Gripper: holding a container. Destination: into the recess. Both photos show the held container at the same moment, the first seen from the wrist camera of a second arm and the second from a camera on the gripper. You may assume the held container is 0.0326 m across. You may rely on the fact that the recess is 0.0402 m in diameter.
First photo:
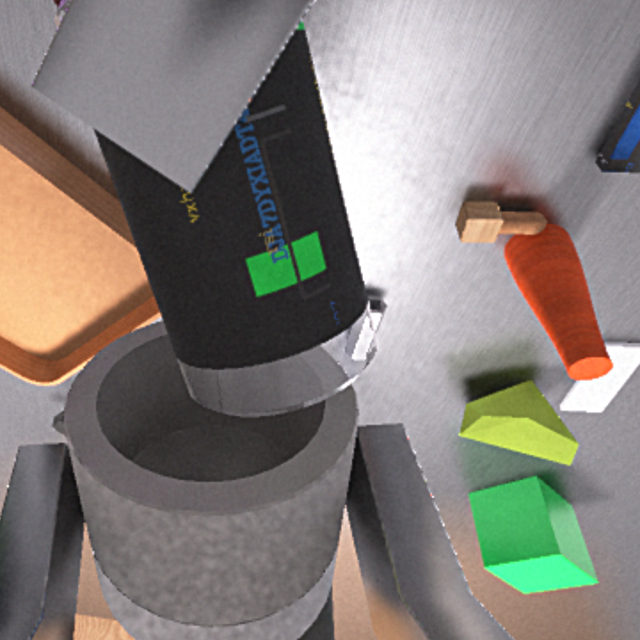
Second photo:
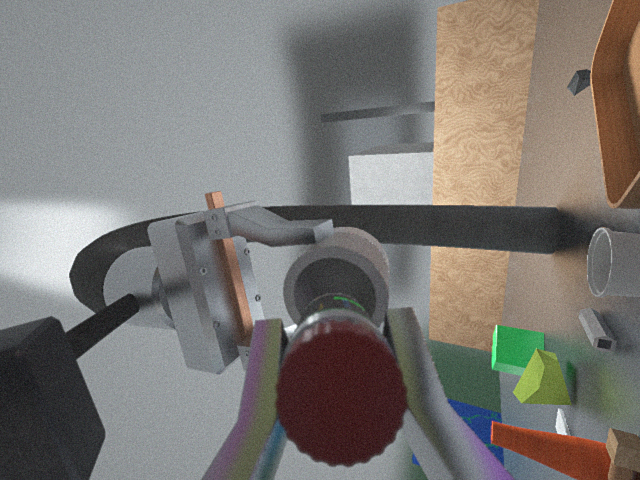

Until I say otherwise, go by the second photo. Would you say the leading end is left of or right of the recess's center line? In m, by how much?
right, 0.0052 m

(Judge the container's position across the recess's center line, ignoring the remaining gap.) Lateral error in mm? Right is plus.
5.2 mm

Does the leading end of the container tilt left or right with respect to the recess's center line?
left

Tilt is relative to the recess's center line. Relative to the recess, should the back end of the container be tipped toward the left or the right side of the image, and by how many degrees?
Toward the left side, 4 degrees

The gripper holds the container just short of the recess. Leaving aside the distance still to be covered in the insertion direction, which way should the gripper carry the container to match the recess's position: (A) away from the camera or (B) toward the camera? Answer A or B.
B

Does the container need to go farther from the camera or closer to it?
Closer to the camera, by 11.4 mm.

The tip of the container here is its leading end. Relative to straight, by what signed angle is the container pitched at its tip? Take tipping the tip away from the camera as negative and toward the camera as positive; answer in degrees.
-20°

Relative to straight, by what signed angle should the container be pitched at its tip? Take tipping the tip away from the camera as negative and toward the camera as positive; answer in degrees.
+20°
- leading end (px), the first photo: x=282, y=369
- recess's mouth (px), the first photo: x=209, y=391
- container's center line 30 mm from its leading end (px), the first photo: x=231, y=200
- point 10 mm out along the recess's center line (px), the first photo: x=208, y=346
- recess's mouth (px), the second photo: x=333, y=297
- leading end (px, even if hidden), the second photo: x=334, y=327
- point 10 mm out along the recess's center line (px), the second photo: x=329, y=307
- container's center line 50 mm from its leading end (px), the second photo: x=337, y=362
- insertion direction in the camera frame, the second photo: [0.21, -0.23, 0.95]
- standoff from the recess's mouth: 0.0052 m
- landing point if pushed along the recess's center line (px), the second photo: x=336, y=321
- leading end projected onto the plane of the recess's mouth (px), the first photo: x=280, y=392
